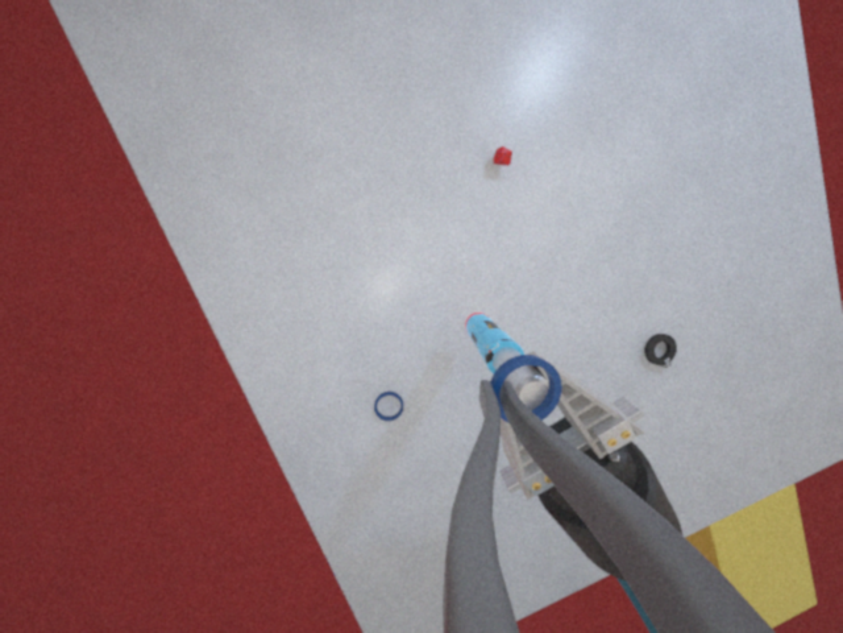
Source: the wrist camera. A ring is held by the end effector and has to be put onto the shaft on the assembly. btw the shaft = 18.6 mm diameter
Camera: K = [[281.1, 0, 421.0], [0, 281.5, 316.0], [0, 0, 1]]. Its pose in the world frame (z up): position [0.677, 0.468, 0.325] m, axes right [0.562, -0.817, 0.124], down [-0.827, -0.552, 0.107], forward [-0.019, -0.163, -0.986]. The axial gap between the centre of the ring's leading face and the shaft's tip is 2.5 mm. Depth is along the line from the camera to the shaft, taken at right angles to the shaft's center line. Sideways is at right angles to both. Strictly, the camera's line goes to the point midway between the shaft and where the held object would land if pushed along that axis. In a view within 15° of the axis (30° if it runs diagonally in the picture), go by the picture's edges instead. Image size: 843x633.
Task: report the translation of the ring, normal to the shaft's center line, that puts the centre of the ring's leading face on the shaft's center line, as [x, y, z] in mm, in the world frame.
[-0.2, -8.7, 0.5]
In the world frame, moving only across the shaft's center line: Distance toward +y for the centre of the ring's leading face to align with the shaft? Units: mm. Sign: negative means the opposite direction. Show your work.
Move to the right ≈ 2.4 mm, along [0.95, -0.28, 0.16]
Move further from the camera ≈ 8.4 mm, along [-0.29, -0.96, 0.02]
y: 2.4 × -0.28 + 8.4 × -0.96 = -8.7 mm
Answer: -8.7
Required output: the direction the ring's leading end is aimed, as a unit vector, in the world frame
[0.07, 0.05, -1.00]
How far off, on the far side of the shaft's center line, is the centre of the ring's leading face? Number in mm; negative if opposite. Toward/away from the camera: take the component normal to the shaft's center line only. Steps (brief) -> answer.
Leading end at (522, 388), shaft at (534, 395)
Gap along the axis ≈ 2.5 mm
Pushed straight on, it lands at (520, 385)
Its miss has a component of 16.0 px nearer to the camera
Scale that way ≈ 1.91 px/mm
Offset = 16.0 / 1.91 = 8.4 mm
Answer: -8.4
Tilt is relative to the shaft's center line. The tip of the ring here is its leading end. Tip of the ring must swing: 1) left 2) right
2
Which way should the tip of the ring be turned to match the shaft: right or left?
Right
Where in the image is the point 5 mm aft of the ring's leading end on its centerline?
(527, 392)
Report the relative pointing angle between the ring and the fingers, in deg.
11 degrees
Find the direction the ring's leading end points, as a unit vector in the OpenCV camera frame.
[-0.13, -0.20, 0.97]
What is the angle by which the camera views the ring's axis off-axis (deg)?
37 degrees
